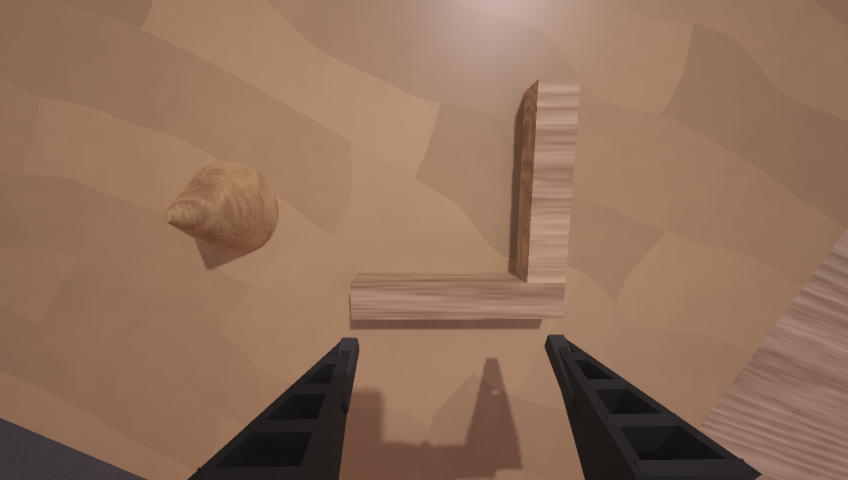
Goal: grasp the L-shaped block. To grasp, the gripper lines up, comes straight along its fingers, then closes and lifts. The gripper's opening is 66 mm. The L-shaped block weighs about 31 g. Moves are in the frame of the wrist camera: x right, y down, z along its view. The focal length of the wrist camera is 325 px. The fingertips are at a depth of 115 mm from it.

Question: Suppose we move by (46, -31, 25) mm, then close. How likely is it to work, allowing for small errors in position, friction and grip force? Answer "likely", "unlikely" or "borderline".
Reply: borderline

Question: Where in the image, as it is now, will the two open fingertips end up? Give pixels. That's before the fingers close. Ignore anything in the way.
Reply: (476, 252) and (628, 250)

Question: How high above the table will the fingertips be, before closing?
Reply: 17 mm
